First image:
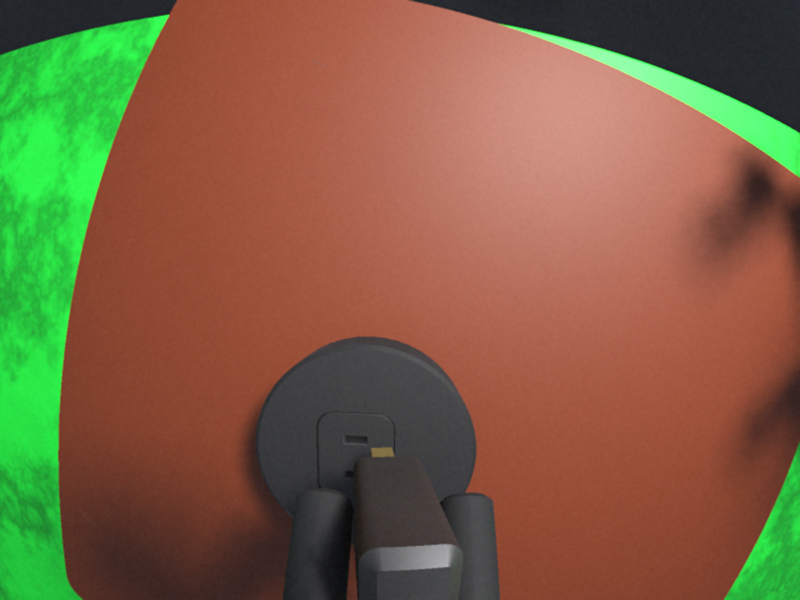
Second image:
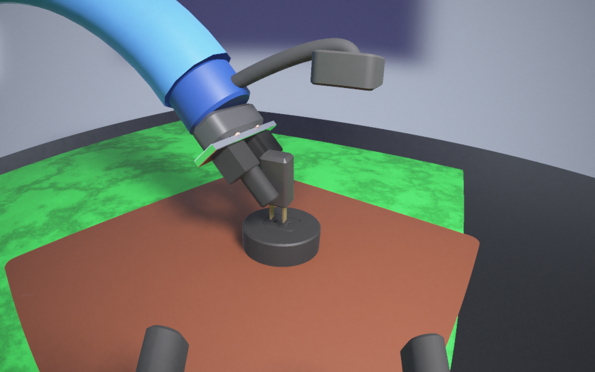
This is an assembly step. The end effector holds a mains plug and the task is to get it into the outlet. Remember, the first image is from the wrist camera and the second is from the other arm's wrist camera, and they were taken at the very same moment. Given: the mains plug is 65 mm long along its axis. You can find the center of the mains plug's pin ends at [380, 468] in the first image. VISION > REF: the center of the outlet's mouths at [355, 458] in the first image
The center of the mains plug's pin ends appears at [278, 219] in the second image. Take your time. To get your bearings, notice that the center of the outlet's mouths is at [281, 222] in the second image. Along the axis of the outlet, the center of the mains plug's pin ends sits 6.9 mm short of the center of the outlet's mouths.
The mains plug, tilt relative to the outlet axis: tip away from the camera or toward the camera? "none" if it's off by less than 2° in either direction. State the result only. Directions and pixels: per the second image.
Away
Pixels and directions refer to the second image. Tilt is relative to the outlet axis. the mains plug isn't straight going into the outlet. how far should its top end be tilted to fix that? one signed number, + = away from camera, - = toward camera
+7°
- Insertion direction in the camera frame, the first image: [0.01, -0.01, 1.00]
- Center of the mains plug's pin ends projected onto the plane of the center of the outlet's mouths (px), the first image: [381, 459]
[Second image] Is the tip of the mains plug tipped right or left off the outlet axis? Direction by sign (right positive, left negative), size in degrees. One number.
+2
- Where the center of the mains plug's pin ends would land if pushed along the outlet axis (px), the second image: [278, 226]
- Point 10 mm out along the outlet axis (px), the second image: [282, 212]
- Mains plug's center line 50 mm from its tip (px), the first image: [401, 562]
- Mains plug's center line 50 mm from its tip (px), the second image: [276, 170]
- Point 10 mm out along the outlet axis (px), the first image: [352, 470]
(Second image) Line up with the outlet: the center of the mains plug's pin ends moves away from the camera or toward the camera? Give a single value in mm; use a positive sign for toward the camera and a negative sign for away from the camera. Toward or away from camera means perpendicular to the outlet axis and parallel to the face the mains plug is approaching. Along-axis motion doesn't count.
-7.9
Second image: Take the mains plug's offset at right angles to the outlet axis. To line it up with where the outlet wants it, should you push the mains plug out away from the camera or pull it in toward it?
Push out
